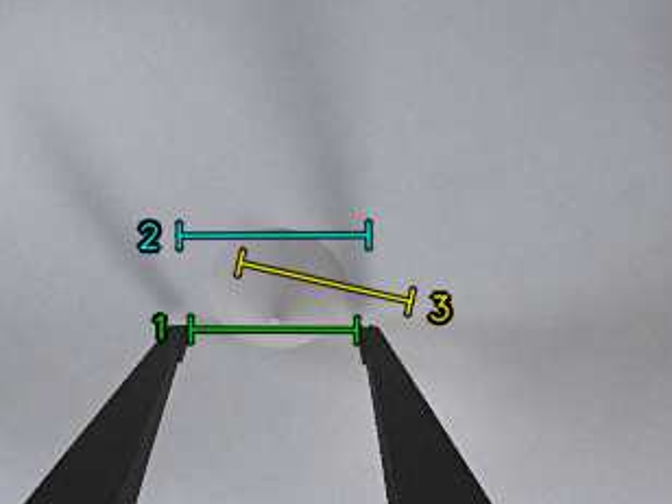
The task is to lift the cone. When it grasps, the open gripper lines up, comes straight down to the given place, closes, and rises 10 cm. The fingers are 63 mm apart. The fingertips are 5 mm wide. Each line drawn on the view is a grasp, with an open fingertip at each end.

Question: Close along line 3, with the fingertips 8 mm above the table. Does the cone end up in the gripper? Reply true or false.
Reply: false
